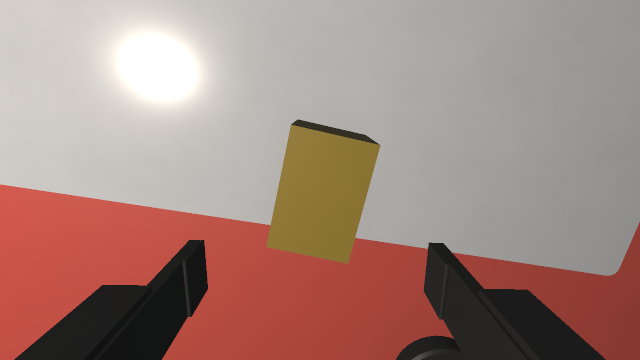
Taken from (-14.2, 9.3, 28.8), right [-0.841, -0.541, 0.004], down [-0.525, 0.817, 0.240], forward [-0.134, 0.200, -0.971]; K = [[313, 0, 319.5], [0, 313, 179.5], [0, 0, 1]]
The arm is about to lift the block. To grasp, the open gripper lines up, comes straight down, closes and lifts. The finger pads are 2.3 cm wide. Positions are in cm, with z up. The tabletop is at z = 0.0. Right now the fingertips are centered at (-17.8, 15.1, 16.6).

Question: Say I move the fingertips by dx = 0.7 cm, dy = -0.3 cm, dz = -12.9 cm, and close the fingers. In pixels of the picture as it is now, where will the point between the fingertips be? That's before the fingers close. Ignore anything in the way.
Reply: (312, 180)

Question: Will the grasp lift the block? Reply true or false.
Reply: true
